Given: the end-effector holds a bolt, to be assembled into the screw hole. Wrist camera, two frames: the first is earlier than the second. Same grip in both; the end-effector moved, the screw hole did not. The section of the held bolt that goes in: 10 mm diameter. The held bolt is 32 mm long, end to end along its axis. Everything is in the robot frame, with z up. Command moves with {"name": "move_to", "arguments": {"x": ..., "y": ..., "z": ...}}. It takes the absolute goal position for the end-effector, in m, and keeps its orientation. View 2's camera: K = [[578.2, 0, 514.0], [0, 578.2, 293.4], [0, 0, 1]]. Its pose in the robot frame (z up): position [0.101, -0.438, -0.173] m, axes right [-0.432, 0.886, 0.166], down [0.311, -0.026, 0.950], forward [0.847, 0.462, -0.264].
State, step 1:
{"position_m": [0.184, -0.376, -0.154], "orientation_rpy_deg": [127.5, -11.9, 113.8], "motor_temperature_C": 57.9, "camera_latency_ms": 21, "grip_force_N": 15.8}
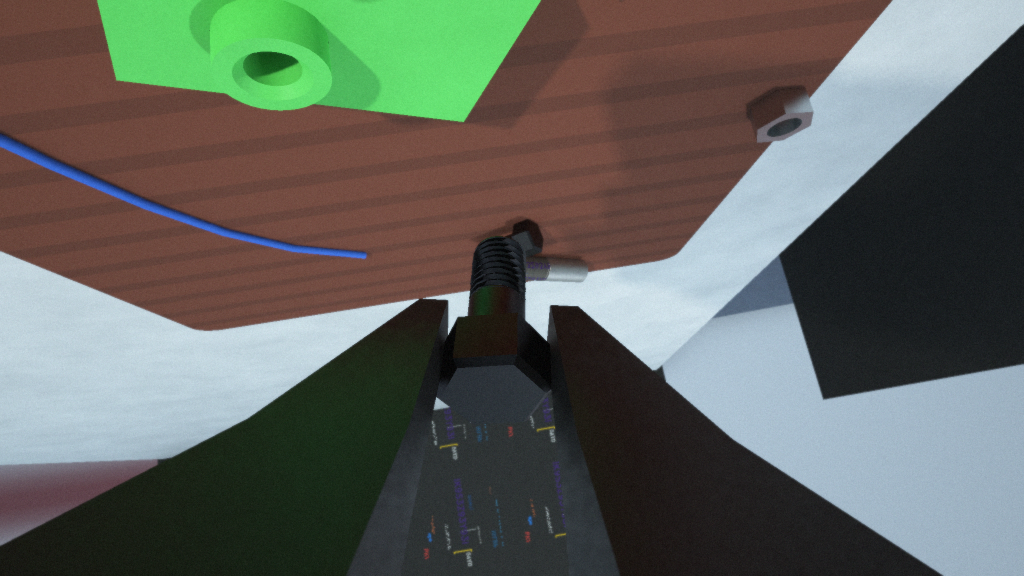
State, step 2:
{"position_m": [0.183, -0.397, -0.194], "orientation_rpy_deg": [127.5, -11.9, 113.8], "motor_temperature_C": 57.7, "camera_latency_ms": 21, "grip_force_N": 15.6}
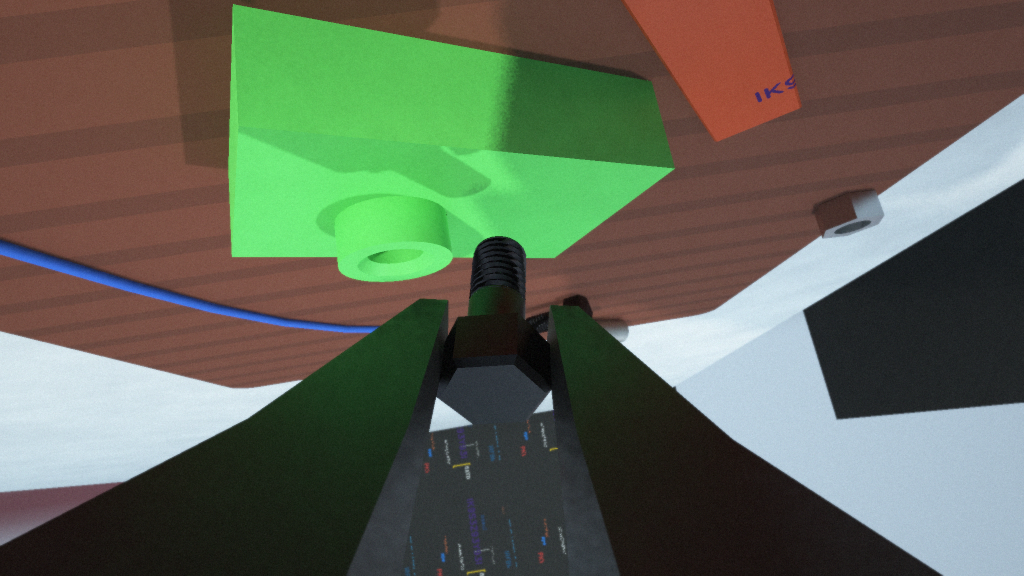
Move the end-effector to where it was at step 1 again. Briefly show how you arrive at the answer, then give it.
Now at [0.183, -0.397, -0.194]
Move by [0.001, 0.021, 0.040]
x: 0.183 + 0.001 = 0.184
y: -0.397 + 0.021 = -0.376
z: -0.194 + 0.040 = -0.154
Answer: {"name": "move_to", "arguments": {"x": 0.184, "y": -0.376, "z": -0.154}}
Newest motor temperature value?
57.7 C
